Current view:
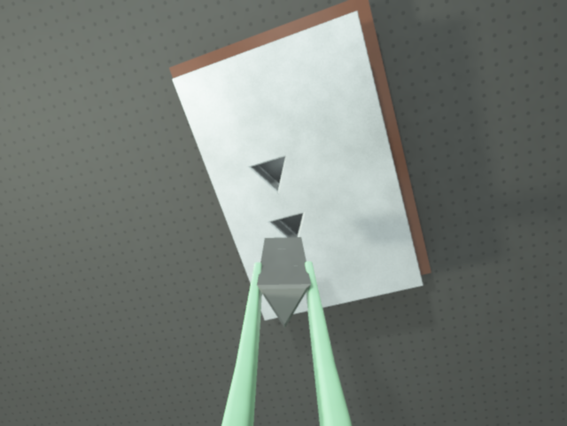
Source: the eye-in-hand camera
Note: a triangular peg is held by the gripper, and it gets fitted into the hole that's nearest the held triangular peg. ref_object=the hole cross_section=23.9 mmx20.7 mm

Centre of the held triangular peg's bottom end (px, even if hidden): (283, 247)
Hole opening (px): (289, 227)
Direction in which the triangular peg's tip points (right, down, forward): [-0.01, -0.19, 0.98]
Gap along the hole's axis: 40.1 mm
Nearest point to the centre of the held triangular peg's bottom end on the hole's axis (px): (283, 251)
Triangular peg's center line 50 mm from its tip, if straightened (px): (271, 292)
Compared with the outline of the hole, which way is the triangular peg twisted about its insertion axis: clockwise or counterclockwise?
It's twisted clockwise.
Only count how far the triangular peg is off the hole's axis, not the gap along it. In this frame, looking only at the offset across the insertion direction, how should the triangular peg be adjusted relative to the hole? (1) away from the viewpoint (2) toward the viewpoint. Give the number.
1
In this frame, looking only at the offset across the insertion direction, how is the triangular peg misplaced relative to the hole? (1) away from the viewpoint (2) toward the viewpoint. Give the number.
2
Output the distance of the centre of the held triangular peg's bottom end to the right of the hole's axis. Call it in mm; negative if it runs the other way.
-0.8
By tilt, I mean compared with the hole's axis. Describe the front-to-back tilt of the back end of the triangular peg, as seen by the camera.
Leaning toward the camera
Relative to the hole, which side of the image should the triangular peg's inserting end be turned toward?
Right
